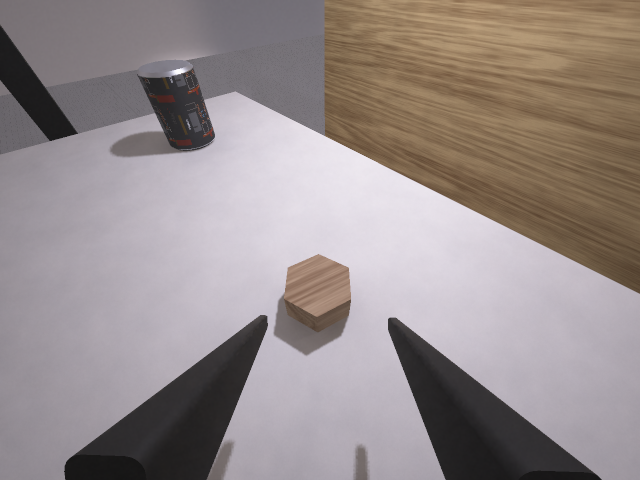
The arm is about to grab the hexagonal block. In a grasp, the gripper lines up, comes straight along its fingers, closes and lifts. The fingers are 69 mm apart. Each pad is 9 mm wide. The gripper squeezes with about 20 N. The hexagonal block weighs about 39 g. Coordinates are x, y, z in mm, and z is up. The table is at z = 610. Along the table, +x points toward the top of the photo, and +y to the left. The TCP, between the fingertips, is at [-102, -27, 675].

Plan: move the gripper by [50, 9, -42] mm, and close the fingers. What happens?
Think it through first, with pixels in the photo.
Open fingertips: [273, 287] and [357, 288]
Their height above the table: 22 mm
Way in: clear.
The fingers overlap it by 13 mm from their tips.
Width at the pads: 51 mm
Once gripped, the pads press on it head-on.
Weight: about 39 g
Center of mass: [318, 291]
The pads can hold that.
Answer: It's held firmly, and lifts cleanly.
